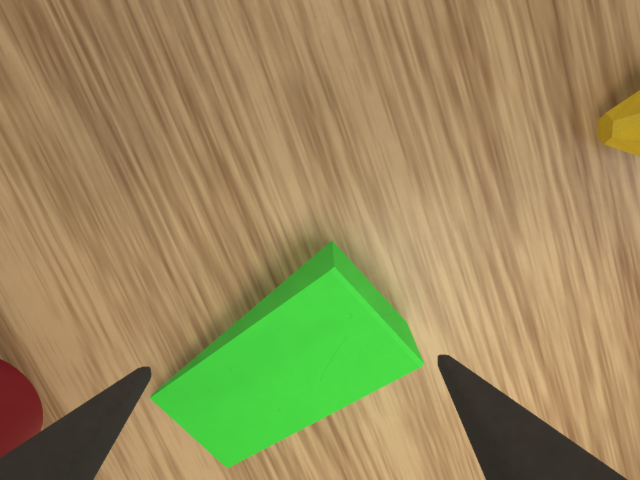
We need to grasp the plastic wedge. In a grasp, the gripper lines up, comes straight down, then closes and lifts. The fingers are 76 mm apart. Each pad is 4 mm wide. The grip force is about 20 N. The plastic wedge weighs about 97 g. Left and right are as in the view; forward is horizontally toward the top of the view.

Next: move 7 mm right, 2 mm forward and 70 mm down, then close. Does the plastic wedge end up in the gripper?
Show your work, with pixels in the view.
Open fingertips: [227, 277] and [415, 269]
Their height above the table: 10 mm
Way in: clear.
The fingers overlap it by 27 mm from their tips.
They meet a corner or a slope.
That's too steep for friction to hold.
Answer: No.

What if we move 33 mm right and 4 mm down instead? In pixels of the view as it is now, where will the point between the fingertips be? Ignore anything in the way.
[415, 358]

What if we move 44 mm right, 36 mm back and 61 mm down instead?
[412, 369]

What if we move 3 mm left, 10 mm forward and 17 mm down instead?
[284, 306]

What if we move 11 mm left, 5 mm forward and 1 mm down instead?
[250, 347]

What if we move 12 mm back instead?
[294, 404]
